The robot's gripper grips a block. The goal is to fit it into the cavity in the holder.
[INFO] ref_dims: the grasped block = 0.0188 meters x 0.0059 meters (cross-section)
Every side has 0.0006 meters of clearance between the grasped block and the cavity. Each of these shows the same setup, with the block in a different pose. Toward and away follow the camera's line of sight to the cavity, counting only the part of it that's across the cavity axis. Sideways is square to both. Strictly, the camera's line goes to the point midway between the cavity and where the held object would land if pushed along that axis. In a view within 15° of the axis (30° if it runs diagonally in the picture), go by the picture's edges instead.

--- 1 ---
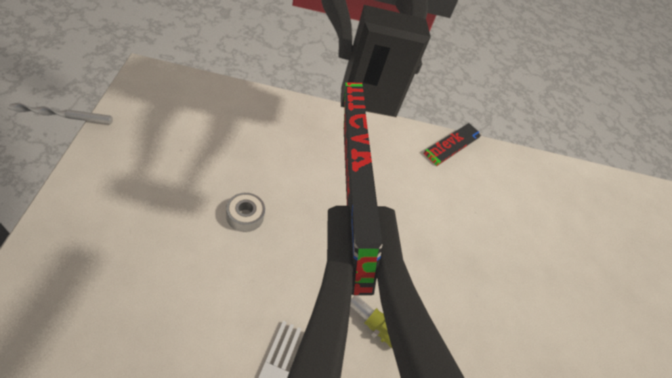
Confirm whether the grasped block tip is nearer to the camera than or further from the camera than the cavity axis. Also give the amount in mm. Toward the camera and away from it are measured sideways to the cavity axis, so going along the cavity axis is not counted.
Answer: 8.9 mm nearer
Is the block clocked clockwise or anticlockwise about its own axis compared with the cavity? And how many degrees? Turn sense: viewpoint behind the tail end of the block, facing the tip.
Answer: 11° anticlockwise
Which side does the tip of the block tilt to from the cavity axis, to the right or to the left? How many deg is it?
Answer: 2° left
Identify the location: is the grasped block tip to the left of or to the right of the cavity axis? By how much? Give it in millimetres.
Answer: 10.5 mm left
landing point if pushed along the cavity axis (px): [351, 50]
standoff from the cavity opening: 38.9 mm

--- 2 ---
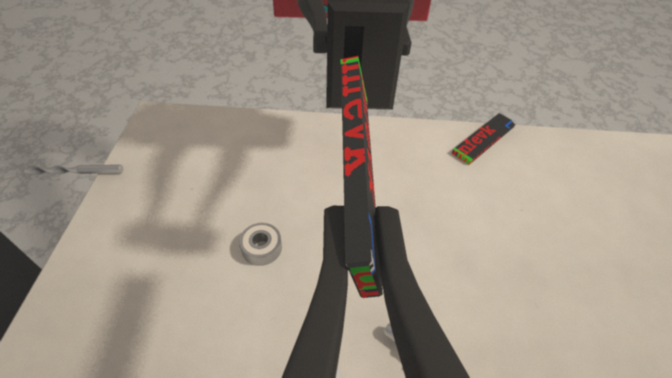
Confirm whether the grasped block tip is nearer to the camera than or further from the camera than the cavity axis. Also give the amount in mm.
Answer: 0.5 mm further
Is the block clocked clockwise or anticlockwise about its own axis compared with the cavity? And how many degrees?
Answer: 14° anticlockwise
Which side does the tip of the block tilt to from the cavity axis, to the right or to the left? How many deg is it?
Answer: 1° right
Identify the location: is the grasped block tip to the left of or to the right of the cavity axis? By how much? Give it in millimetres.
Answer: 0.3 mm left
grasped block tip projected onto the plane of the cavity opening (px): [352, 53]
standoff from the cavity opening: 19.0 mm

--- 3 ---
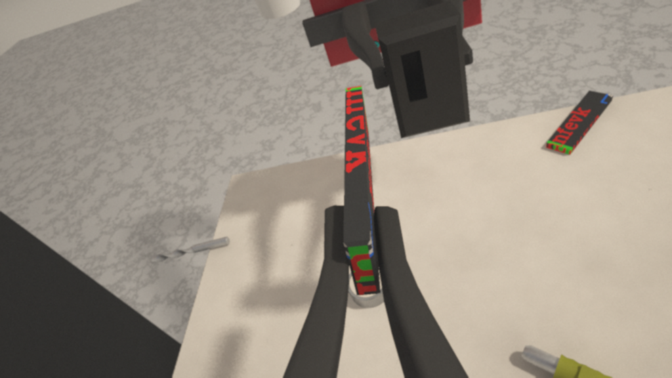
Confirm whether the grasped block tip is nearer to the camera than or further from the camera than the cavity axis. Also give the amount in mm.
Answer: 1.8 mm further
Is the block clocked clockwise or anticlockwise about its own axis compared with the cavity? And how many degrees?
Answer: 6° clockwise
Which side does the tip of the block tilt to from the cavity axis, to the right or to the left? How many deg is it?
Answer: 1° right
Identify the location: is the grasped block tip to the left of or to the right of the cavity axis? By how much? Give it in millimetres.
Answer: 23.2 mm left
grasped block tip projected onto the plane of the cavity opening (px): [356, 96]
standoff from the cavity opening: 9.6 mm

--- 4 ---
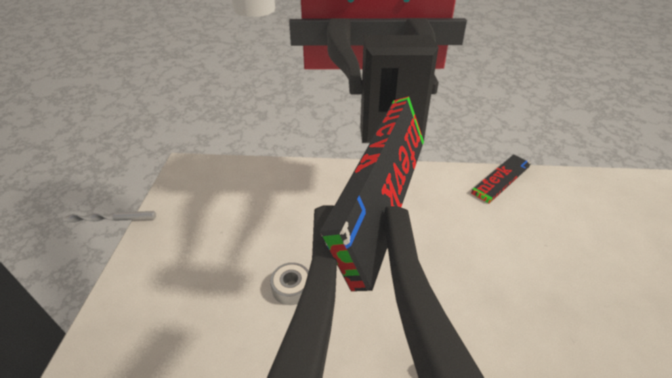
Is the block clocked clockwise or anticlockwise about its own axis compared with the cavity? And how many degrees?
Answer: 24° anticlockwise
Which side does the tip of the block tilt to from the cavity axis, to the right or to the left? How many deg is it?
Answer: 18° right
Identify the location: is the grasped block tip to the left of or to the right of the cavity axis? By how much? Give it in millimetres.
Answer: 4.6 mm right
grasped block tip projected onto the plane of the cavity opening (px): [399, 90]
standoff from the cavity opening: 26.9 mm

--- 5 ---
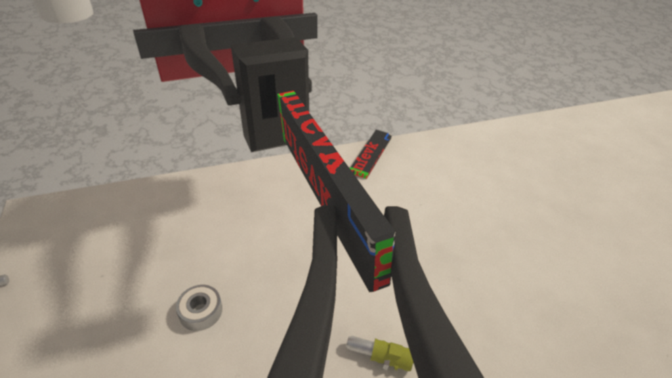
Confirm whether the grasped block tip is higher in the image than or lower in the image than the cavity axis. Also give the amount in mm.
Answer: 6.5 mm higher
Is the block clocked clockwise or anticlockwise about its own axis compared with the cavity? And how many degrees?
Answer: 3° anticlockwise
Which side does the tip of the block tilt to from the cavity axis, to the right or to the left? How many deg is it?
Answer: 1° right
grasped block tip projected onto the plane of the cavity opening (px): [266, 83]
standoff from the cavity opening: 29.0 mm

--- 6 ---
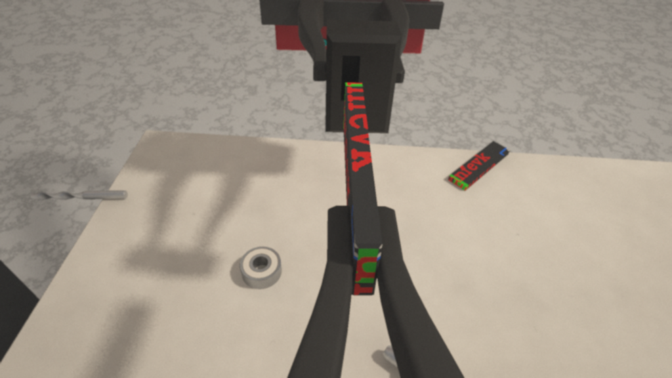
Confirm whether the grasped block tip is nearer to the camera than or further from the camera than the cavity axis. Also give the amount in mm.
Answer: 0.0 mm
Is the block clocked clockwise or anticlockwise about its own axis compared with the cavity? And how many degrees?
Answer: 0°
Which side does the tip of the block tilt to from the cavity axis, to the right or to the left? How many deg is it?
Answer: 0°
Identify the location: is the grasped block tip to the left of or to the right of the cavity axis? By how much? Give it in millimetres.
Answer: 0.0 mm
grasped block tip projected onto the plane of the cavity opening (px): [350, 79]
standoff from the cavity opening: 21.3 mm
